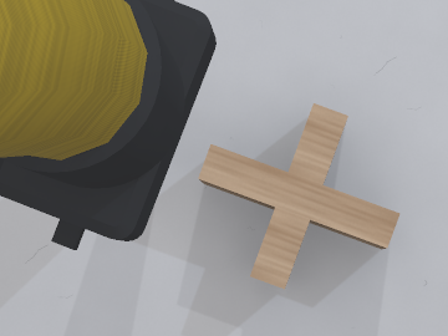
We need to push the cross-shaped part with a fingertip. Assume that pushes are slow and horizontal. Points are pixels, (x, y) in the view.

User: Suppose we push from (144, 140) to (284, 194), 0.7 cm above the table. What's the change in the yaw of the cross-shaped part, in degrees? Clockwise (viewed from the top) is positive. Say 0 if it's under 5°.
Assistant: 0
